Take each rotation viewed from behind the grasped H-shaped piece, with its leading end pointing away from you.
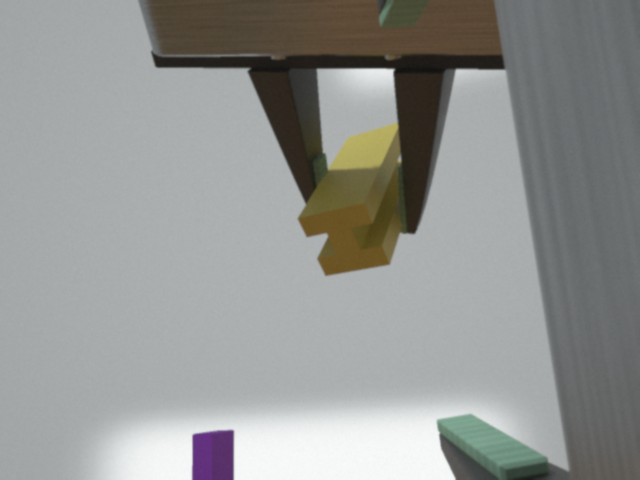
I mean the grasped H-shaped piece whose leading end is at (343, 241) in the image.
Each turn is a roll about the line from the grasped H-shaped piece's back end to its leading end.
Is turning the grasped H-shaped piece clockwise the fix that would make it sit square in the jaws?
No
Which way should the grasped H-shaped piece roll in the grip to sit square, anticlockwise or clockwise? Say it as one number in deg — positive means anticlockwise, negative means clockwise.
17.2
